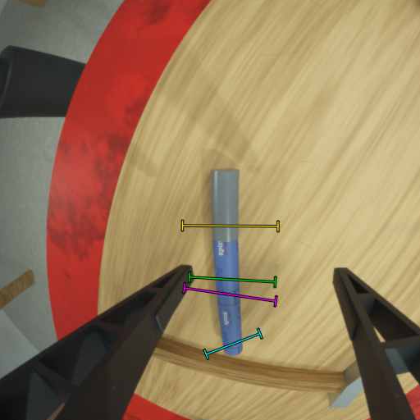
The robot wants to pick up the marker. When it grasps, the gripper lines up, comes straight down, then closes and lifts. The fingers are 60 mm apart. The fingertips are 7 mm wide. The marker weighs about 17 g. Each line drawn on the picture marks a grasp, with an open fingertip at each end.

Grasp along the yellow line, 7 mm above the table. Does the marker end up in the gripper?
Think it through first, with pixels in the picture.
Open fingertips: (182, 225) and (278, 226)
Way in: clear.
The fingers overlap it by 9 mm from their tips.
Width at the pads: 16 mm
Once gripped, the pads press on it head-on.
Weight: about 17 g
Center of mass: (227, 278), 36 mm horizontally from the middle of where it's gripped
The pads can hold that.
Answer: Yes
